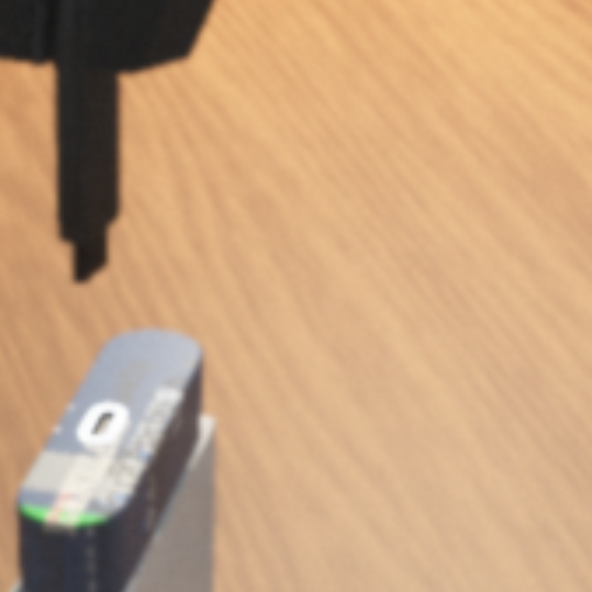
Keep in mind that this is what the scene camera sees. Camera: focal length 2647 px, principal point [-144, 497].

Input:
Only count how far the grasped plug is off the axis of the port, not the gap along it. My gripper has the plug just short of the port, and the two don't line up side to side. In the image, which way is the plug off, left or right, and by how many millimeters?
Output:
Left, 1 mm
